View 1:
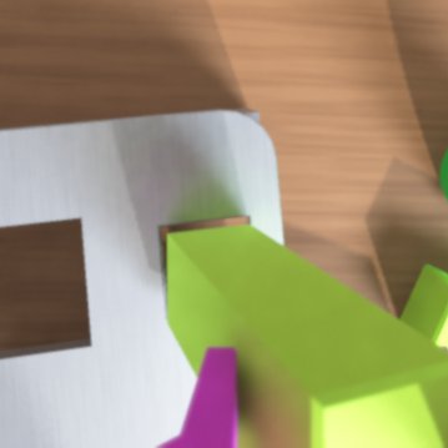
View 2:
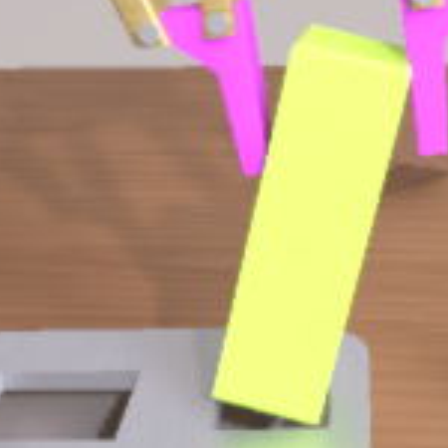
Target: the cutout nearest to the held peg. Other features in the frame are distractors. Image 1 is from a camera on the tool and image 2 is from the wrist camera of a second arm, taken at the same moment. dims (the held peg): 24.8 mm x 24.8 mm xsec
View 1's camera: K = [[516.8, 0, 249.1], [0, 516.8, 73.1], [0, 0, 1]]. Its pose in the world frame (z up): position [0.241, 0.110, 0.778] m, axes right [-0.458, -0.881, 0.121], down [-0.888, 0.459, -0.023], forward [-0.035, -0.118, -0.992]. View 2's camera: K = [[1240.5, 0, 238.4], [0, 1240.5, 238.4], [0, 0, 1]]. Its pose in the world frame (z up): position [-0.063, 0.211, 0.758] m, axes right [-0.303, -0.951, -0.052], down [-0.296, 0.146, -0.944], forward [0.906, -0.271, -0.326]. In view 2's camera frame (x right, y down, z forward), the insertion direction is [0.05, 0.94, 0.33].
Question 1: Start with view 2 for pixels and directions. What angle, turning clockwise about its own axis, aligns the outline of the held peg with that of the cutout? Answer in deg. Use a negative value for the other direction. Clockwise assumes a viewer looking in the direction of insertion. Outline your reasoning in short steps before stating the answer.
Across its tip, its midline runs from (226, 378) to (317, 403)
Matched to the cutout, that would run from (225, 380) to (317, 401)
So it's rolled about 5° clockwise
Final answer: -5
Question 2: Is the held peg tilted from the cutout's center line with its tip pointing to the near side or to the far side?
Far side
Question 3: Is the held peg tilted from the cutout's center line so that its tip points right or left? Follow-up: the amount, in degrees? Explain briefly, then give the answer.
Tip at (271, 390)
50 mm back along its center line: (320, 196)
If it were straight, that would be at (262, 189)
The difference has a component of 57.5 px right
At about 4.47 px/mm, that's 57.5 / 4.47 = 12.9 mm
Its back end leans asin(12.9 / 50) = 15° that way, so its tip points left
Final answer: 15 deg left
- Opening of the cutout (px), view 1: (208, 266)
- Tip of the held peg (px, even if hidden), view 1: (208, 271)
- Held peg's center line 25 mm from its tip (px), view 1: (240, 304)
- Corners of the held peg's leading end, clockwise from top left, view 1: (170, 236), (244, 227), (245, 304), (170, 317)
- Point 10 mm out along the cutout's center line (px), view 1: (210, 279)
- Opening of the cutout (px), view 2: (272, 402)
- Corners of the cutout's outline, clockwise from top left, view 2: (223, 378), (328, 377), (326, 427), (212, 428)
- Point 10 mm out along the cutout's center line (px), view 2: (270, 363)
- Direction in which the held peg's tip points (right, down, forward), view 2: [-0.21, 0.91, 0.35]
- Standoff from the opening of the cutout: 3.1 mm
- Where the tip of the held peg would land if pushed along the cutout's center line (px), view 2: (272, 402)
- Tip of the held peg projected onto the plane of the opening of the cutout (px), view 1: (208, 267)
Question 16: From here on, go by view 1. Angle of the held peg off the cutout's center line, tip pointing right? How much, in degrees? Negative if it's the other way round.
-15
